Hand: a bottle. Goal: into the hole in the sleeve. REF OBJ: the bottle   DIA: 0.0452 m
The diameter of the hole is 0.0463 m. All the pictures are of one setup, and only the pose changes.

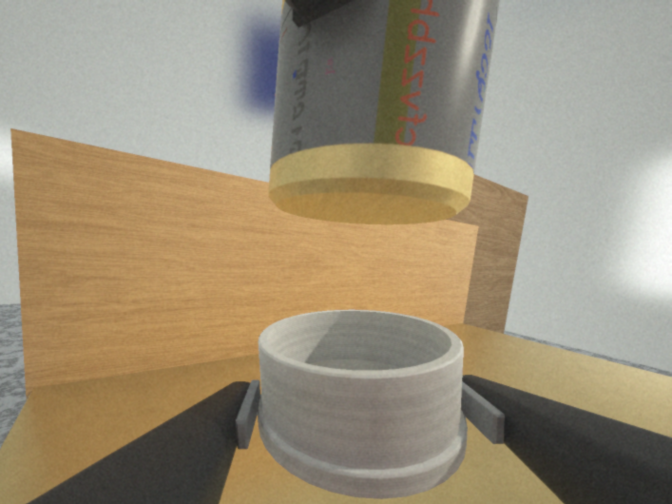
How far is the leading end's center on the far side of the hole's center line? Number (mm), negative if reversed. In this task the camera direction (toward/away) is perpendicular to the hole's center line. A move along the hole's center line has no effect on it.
-1.9
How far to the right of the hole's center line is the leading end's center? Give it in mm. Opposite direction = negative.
+2.1
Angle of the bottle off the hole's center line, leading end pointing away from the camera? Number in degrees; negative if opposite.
-4
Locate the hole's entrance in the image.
(352, 331)
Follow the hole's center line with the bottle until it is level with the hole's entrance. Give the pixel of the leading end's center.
(361, 334)

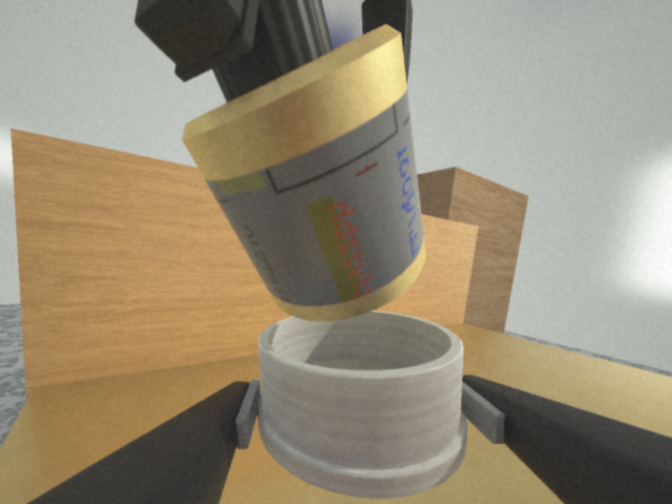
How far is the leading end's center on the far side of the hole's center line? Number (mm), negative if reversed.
+10.7
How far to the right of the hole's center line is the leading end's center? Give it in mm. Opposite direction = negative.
-2.5
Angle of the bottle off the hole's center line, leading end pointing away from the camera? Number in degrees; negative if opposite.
+32
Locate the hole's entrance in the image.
(352, 331)
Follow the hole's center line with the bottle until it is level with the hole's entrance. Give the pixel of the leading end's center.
(343, 320)

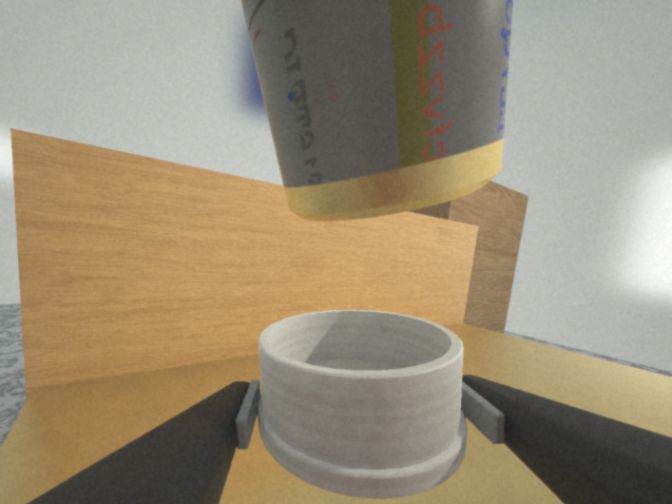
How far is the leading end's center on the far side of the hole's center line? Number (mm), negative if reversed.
-1.4
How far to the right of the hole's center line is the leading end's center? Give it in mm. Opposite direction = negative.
+7.5
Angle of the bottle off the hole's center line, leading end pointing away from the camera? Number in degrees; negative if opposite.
+18
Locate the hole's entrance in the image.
(352, 331)
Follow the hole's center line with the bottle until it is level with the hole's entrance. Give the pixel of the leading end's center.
(382, 334)

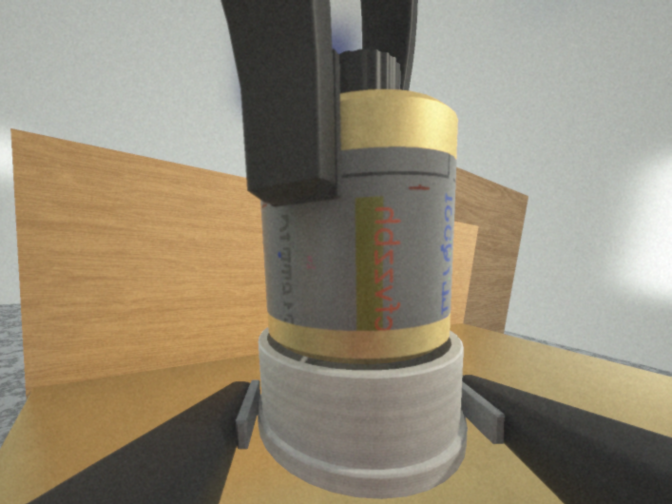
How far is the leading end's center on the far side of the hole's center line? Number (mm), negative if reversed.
0.0
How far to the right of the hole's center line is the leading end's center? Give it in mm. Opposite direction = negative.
0.0
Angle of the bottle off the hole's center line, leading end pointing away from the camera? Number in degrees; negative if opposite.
0
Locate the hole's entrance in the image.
(352, 331)
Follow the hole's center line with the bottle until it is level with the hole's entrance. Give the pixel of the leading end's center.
(352, 331)

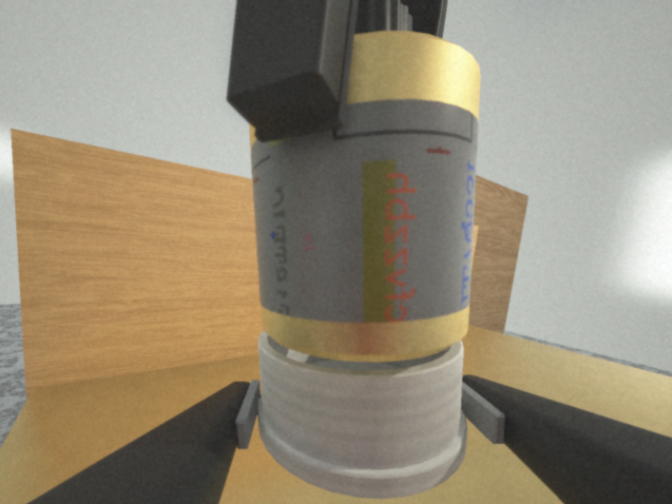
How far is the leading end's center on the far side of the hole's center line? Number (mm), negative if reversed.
-7.6
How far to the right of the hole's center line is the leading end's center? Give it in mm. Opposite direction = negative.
+0.9
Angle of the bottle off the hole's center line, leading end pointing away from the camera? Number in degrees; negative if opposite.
0
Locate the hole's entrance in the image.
(352, 331)
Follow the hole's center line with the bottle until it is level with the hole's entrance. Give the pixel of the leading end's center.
(356, 341)

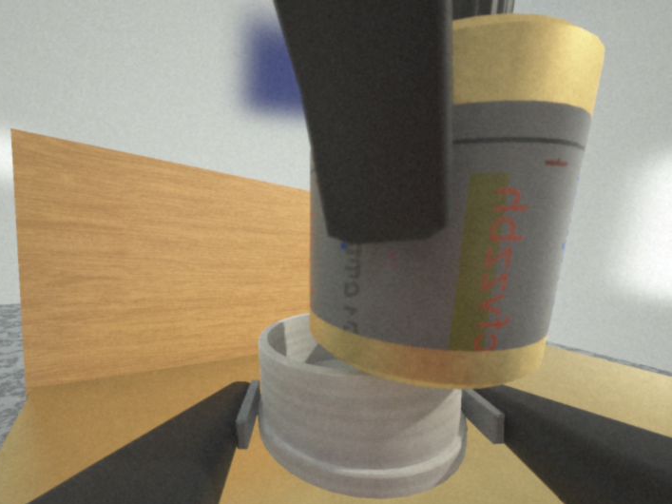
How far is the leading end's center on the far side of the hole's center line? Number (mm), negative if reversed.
-7.7
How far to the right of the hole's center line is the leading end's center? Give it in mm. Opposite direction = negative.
+13.2
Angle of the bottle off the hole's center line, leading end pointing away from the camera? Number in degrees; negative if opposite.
+3
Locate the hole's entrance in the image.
(352, 331)
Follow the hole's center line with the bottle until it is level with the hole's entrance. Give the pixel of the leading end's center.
(408, 345)

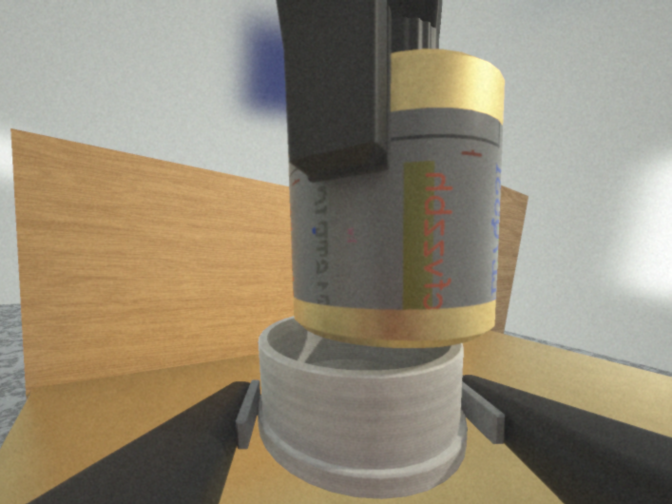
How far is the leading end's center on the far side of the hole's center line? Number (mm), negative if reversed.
-2.4
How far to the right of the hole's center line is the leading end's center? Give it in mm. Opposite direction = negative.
+7.8
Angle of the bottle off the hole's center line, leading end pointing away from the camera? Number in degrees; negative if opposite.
-3
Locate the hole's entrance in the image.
(352, 331)
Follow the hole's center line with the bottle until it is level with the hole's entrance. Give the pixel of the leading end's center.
(383, 335)

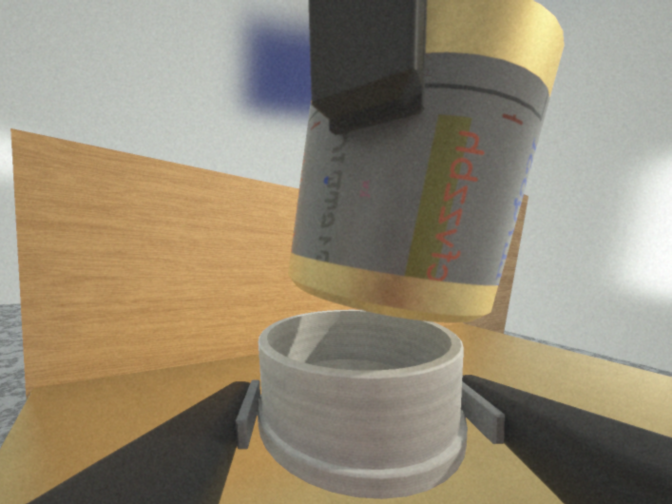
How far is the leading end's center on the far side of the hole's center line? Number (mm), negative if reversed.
-3.7
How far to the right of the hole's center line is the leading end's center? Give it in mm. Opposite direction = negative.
+6.4
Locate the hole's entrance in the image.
(352, 331)
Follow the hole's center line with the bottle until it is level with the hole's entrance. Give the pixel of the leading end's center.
(378, 337)
